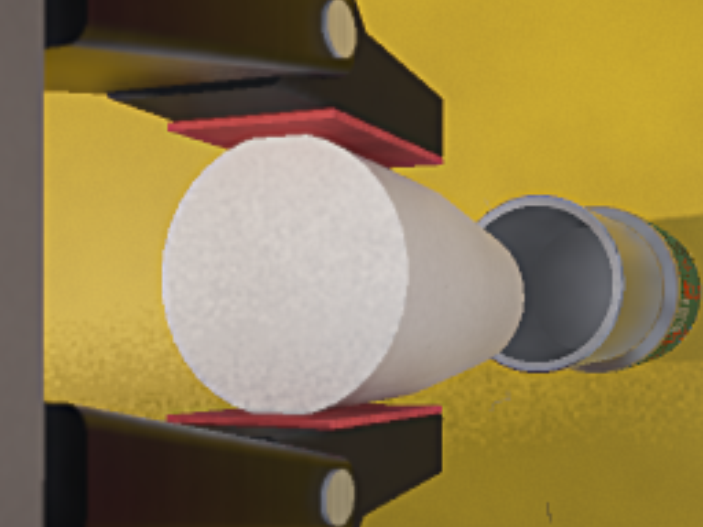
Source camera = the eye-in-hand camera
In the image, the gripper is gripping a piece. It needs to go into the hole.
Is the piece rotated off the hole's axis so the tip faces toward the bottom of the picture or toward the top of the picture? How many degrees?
Down, 2°

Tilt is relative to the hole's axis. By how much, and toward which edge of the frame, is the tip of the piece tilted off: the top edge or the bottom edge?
2° toward the bottom edge

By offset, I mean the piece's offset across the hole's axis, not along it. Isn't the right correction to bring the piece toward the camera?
Yes

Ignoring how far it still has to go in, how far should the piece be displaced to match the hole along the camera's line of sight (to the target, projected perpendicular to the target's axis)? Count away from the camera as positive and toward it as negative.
-2.3 mm

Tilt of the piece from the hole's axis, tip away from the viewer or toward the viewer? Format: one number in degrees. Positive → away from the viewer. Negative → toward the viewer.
-3

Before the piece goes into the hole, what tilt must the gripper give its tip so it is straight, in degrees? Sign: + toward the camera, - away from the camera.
-3°

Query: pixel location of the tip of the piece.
(457, 297)

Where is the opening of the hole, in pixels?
(535, 284)

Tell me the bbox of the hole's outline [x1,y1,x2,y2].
[461, 205, 612, 362]

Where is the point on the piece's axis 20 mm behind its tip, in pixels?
(390, 289)

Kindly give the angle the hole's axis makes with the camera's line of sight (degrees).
15°

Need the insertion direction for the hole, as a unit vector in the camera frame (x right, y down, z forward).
[0.27, -0.04, 0.96]

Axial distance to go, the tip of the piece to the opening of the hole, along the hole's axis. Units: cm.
3.16 cm

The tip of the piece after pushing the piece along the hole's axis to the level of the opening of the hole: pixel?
(521, 299)

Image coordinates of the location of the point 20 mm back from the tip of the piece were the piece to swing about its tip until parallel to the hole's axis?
(399, 295)
